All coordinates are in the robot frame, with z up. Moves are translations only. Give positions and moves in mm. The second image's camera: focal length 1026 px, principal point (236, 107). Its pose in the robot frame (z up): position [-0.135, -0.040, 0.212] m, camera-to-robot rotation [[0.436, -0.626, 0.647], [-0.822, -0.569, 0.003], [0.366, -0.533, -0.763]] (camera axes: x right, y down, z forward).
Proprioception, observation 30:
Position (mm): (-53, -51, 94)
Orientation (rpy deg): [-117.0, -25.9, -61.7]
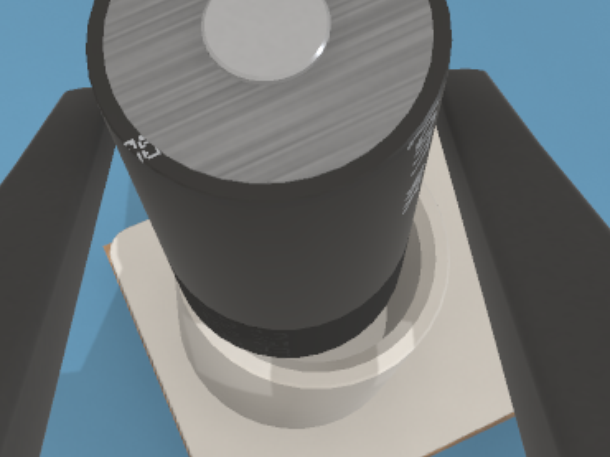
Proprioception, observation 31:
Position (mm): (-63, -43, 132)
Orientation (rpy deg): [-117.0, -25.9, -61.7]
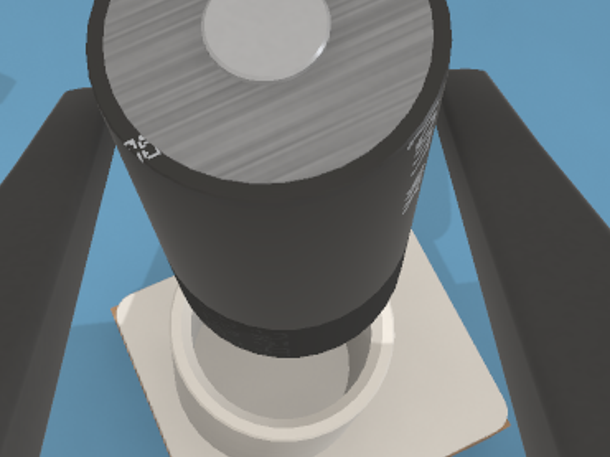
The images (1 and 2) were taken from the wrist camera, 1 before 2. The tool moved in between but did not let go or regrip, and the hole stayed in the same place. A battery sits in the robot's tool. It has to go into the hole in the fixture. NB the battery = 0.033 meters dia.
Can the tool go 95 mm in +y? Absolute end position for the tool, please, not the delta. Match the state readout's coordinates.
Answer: (-63, 52, 132)
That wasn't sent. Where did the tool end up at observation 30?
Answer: (-53, -51, 94)
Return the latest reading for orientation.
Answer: [-117.0, -25.9, -61.7]
